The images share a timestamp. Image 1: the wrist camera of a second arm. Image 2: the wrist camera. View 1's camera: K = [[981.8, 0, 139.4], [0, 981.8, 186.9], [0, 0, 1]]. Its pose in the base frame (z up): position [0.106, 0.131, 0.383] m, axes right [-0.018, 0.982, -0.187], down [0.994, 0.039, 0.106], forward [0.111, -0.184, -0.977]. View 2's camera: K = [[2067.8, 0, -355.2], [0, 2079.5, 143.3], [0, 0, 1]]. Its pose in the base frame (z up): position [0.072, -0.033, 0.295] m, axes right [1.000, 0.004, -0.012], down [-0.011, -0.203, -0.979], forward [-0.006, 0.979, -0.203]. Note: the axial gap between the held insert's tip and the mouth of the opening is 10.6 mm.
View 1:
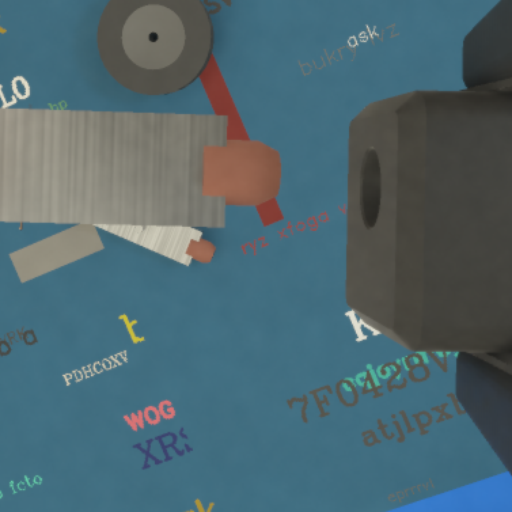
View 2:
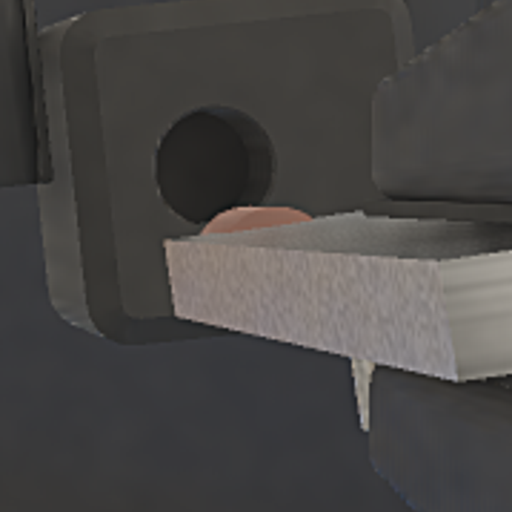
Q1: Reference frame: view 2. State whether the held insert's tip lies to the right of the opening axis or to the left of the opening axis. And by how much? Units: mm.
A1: 1 mm left

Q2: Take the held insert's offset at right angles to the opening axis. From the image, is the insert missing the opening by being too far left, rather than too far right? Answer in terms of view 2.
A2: Yes

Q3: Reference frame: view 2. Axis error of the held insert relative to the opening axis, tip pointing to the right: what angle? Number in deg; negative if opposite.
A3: 1

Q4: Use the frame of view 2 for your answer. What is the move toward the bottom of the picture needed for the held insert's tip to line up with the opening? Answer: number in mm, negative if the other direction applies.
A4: -7

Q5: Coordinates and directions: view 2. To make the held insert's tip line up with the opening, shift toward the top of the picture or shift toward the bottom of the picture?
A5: up

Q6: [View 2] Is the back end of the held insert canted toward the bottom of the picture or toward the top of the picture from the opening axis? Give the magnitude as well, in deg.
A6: 1 degree up

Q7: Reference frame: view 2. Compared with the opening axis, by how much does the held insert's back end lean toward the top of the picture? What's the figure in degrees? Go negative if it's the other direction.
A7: 1
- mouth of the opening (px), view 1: [369, 188]
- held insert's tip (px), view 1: [276, 173]
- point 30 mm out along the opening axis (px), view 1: [131, 184]
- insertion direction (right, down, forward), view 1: [1.00, 0.02, 0.02]
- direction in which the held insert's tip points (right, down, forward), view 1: [1.00, 0.03, 0.05]
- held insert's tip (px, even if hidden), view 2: [240, 261]
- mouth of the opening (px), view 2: [214, 168]
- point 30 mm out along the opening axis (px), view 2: [331, 171]
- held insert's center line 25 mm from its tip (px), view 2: [339, 271]
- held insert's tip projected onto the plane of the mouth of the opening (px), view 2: [204, 254]
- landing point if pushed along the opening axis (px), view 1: [356, 175]

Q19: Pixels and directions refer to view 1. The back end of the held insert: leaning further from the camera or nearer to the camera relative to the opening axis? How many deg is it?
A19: 1 degree nearer
